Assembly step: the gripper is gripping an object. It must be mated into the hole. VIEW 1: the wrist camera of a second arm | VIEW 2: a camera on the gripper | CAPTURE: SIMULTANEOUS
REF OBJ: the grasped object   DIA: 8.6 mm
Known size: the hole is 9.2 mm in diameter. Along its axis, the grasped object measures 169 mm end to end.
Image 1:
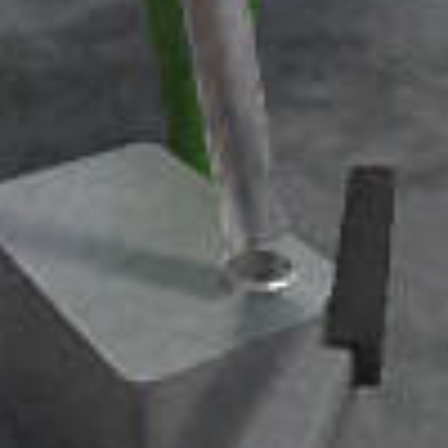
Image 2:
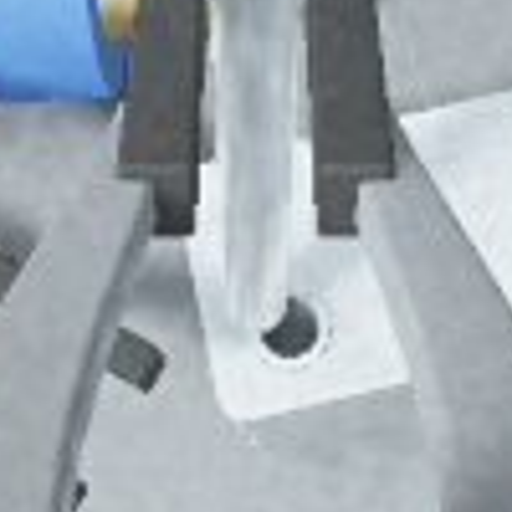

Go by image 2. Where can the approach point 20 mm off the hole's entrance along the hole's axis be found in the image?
(278, 301)
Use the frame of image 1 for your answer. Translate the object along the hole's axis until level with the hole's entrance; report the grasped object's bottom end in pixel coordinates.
(256, 282)
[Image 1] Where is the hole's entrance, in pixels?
(260, 265)
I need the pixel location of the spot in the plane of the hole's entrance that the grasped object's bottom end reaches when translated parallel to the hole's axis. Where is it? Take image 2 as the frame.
(261, 313)
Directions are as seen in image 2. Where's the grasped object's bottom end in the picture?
(255, 302)
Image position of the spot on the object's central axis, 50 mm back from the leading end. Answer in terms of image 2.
(255, 167)
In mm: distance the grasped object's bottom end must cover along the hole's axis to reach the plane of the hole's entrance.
8 mm
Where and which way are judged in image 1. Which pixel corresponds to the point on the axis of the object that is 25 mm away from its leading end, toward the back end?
(226, 70)
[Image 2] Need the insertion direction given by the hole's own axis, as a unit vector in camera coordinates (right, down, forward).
[0.10, 0.38, 0.92]
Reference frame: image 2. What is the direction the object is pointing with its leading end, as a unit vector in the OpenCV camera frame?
[0.00, 0.49, 0.87]
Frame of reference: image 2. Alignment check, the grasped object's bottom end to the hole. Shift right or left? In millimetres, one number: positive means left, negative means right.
-4
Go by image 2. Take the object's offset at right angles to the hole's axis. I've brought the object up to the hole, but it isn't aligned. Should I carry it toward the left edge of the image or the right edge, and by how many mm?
The right edge, 4 mm
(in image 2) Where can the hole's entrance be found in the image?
(289, 328)
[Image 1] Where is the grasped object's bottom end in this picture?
(255, 236)
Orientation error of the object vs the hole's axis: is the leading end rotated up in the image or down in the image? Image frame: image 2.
down
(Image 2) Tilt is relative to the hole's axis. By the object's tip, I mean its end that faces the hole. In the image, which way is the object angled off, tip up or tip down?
Tip down
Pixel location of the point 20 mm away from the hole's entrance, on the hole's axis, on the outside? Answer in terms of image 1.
(257, 143)
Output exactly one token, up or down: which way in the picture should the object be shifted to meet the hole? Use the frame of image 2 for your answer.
down
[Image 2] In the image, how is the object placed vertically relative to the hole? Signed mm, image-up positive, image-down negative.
+2 mm
